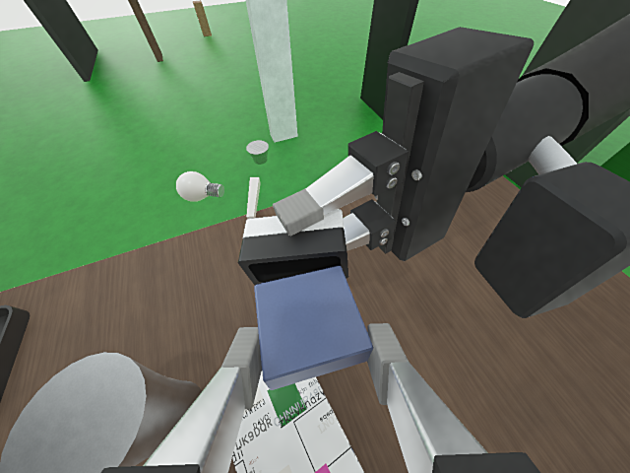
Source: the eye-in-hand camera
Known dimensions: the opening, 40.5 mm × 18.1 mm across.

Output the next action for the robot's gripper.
Swing the held block's rear end 13° to the left and 6° further from the camera, pivoting on its leading end. Roll it 8° anticlockwise, as seen from its rear end. Shift the held block 2 mm to the left and 2 mm further from the camera. Then slide it straight in.

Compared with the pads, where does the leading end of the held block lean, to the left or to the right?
left

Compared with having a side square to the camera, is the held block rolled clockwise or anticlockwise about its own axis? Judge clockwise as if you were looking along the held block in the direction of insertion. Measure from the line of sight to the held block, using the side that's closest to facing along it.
clockwise

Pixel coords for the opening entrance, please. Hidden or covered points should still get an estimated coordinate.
(296, 270)

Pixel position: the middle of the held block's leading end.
(299, 283)

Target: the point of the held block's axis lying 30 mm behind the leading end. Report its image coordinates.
(317, 357)

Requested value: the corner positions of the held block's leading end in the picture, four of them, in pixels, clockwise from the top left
(255, 284), (339, 265), (337, 281), (261, 300)

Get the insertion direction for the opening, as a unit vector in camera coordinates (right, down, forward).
[-0.03, -0.77, 0.63]

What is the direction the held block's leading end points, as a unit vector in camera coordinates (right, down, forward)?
[-0.25, -0.70, 0.67]

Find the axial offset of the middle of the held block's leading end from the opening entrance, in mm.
7 mm

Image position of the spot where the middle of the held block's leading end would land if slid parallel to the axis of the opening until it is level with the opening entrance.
(299, 268)

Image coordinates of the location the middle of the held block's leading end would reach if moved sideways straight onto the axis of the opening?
(296, 284)
